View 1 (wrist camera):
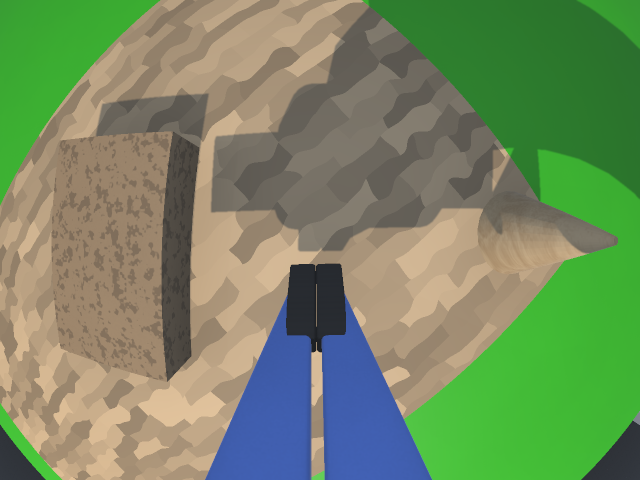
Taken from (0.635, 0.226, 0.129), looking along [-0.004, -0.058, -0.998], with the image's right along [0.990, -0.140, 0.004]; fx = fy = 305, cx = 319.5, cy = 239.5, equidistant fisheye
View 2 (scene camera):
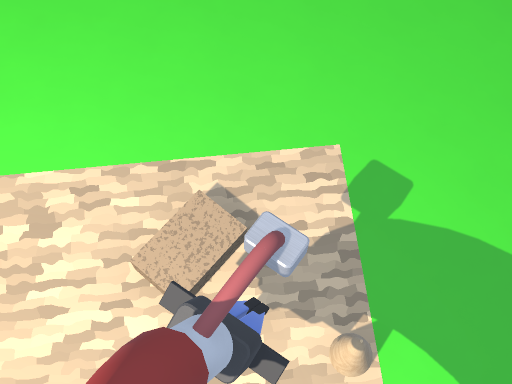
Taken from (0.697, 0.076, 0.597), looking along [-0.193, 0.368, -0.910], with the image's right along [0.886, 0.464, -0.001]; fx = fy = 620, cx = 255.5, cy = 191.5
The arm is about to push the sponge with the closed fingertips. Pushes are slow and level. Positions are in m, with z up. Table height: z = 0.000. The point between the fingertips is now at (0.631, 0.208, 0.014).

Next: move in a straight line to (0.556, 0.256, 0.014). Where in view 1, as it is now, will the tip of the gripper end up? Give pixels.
(130, 181)

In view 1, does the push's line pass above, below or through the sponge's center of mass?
Above it

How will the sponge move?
It slides, and turns counterclockwise by about 30° (seen from above).
